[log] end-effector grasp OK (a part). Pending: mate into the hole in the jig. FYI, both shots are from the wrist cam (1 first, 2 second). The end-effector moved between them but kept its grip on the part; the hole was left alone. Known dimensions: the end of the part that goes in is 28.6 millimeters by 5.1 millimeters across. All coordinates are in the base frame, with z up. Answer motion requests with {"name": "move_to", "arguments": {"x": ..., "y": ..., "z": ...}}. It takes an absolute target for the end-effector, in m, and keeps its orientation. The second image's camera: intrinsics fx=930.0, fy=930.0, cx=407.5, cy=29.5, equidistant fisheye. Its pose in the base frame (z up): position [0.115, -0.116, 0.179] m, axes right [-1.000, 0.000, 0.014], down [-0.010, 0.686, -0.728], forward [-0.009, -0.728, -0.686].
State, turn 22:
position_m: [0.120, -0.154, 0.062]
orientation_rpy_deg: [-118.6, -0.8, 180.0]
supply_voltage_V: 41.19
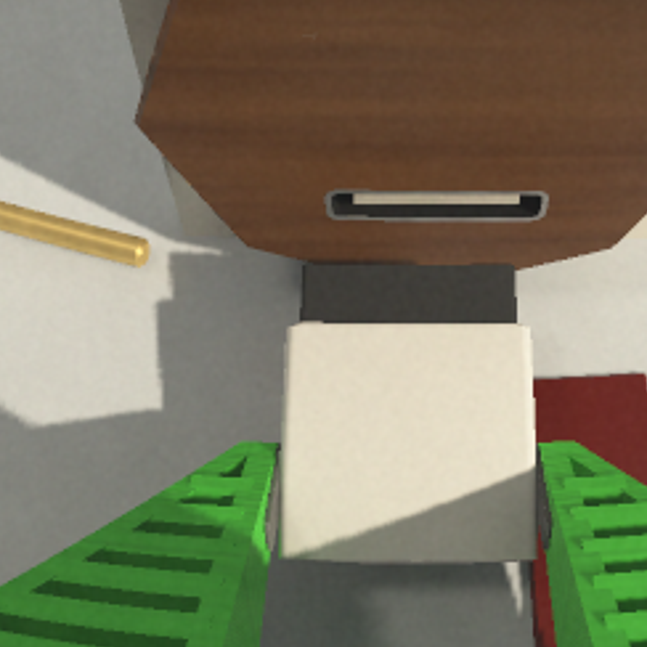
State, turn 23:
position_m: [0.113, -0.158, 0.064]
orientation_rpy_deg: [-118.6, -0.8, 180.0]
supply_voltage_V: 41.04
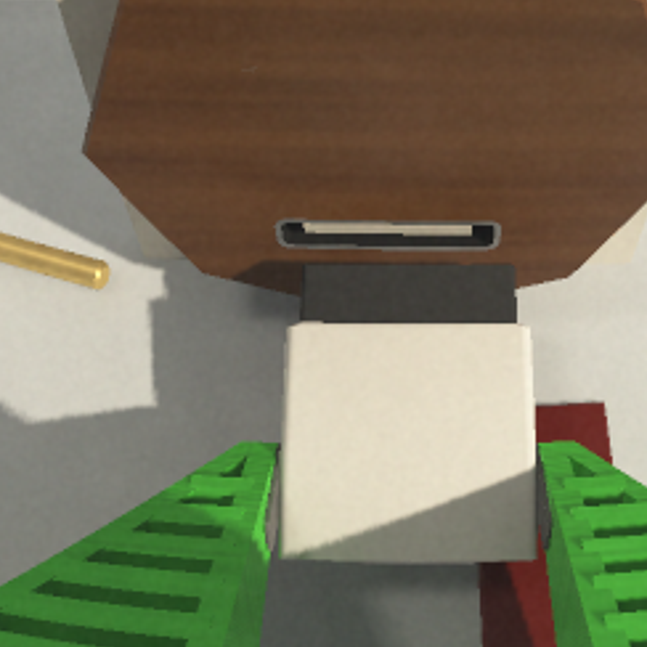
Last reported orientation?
[-118.6, -0.8, 180.0]
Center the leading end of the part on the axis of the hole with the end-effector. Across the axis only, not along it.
{"name": "move_to", "arguments": {"x": 0.116, "y": -0.158, "z": 0.067}}
